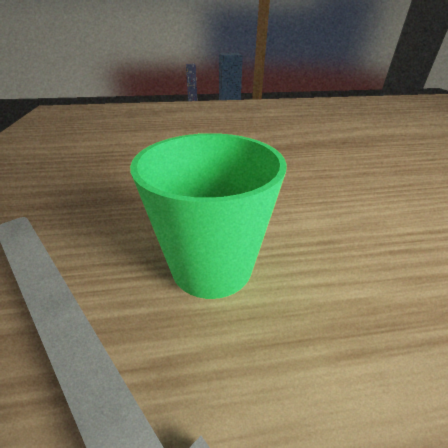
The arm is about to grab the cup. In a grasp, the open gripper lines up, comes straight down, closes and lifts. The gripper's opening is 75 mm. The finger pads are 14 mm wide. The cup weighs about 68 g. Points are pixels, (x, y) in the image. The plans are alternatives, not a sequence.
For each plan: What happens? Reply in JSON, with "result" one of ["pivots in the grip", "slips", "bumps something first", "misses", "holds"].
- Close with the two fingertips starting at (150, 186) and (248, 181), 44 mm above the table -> {"result": "slips"}
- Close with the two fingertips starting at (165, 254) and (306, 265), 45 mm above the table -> {"result": "bumps something first"}
